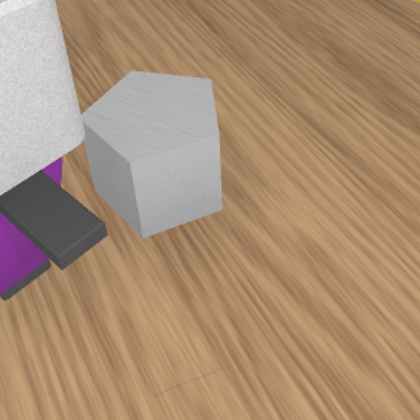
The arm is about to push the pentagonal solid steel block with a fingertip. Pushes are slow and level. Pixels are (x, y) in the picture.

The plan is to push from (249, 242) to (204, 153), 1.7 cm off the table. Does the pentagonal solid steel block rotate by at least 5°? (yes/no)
yes
